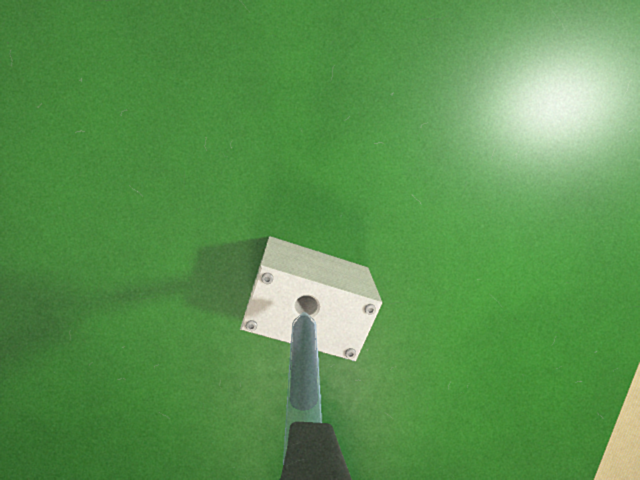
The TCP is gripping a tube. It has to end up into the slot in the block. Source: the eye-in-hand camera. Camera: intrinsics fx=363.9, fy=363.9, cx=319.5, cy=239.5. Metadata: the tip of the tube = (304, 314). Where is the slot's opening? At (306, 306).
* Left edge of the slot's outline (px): (294, 307)
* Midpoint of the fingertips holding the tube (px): (306, 461)
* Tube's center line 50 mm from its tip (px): (303, 383)
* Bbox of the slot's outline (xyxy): [294, 296, 317, 317]
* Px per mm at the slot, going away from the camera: 1.6
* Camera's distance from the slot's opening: 20.9 cm
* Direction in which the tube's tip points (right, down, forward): [-0.04, -0.33, 0.94]
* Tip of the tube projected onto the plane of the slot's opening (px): (304, 296)
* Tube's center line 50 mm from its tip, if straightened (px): (303, 383)

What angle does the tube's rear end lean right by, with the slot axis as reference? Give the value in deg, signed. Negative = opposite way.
0

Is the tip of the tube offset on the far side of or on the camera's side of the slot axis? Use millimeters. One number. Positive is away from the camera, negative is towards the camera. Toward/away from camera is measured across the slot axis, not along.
-7

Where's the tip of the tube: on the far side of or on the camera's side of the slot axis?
Camera's side

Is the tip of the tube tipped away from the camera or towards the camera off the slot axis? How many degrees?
0°
